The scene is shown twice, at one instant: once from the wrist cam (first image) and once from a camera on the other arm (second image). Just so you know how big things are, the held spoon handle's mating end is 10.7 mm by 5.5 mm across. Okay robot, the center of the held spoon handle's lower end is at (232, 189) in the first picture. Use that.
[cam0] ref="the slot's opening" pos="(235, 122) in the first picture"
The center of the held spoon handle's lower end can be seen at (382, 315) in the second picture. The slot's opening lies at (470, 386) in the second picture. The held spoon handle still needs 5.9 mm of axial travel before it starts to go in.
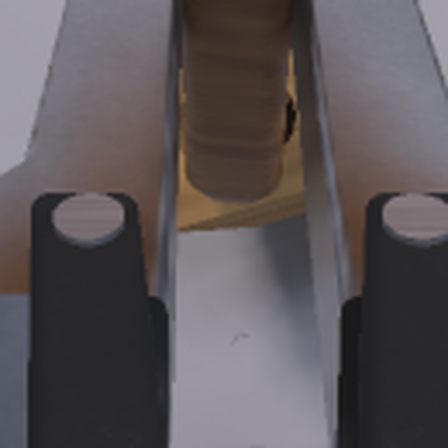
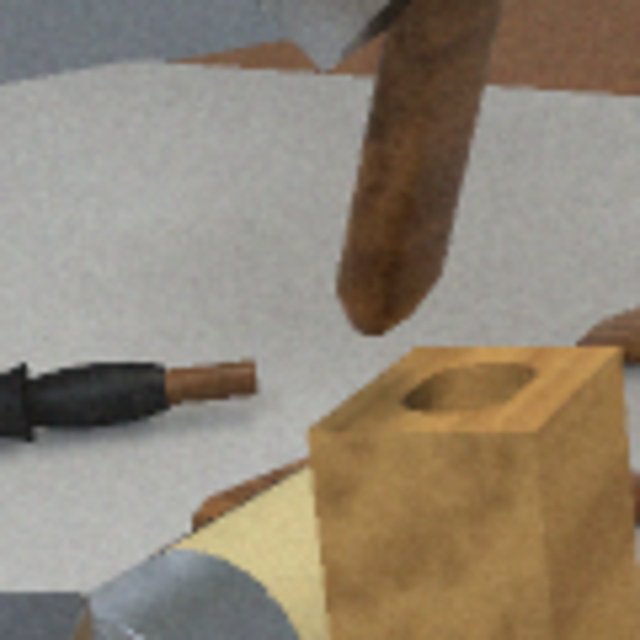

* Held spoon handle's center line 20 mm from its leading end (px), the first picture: (235, 93)
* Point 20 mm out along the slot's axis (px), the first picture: (192, 113)
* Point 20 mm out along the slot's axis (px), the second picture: (447, 147)
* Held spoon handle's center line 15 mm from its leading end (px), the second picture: (411, 173)
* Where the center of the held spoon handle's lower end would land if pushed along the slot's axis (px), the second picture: (389, 383)
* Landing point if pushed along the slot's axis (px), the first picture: (244, 189)

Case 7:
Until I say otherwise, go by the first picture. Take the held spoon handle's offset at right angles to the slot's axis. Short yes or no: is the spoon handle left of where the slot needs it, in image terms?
No

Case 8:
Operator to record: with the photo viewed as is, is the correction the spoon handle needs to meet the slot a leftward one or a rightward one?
Leftward

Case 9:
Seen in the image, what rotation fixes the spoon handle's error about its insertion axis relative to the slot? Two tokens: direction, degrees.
anticlockwise 19

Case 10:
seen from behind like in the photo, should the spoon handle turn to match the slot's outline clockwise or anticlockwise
anticlockwise

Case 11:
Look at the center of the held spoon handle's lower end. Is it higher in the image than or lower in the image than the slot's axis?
Lower

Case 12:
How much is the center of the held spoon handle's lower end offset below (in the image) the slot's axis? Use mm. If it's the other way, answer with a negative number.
8

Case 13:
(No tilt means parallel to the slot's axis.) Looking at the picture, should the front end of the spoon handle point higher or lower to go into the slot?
higher

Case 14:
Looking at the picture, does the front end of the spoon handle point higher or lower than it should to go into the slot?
lower

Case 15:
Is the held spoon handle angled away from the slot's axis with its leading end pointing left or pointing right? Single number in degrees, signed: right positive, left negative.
-12

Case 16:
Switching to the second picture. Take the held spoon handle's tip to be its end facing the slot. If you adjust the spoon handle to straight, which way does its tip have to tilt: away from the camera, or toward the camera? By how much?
Toward the camera, 28 degrees

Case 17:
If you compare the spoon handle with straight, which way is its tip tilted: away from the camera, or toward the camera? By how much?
Away from the camera, 28 degrees

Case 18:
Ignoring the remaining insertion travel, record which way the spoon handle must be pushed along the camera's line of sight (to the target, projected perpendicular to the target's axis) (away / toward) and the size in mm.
Toward, 4 mm

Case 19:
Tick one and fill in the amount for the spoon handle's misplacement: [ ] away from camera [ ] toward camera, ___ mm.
Away from camera, 4 mm
